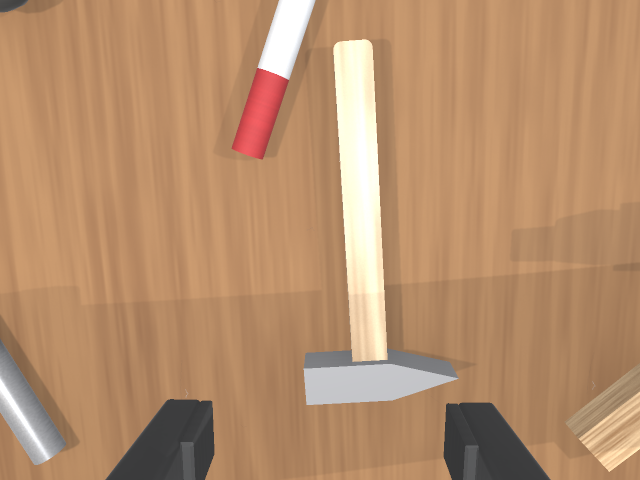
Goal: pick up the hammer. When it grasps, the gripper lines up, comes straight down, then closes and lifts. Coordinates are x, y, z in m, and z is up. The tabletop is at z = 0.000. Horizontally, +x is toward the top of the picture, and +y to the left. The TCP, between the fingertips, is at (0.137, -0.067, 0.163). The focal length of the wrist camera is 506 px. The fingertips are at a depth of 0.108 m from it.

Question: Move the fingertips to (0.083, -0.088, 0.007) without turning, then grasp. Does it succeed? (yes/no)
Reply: no

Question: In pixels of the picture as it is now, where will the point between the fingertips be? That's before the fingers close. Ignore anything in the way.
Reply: (370, 360)

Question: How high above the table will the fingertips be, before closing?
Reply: 0.007 m

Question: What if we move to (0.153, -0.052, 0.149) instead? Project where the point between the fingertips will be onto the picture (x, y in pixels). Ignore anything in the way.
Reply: (265, 332)

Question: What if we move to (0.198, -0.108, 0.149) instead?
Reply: (523, 137)

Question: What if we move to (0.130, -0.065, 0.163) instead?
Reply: (320, 458)
